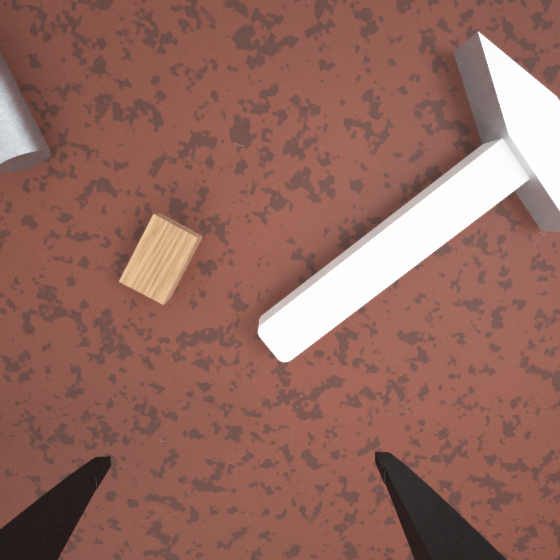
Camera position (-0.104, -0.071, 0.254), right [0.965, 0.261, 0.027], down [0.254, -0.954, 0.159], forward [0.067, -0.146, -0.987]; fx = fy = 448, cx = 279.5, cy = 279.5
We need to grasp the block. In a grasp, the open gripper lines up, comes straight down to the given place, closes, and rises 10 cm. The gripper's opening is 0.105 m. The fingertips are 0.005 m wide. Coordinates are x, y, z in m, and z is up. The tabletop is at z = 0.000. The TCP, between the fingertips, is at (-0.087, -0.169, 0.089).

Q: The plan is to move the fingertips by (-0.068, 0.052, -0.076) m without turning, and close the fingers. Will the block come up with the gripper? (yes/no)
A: yes
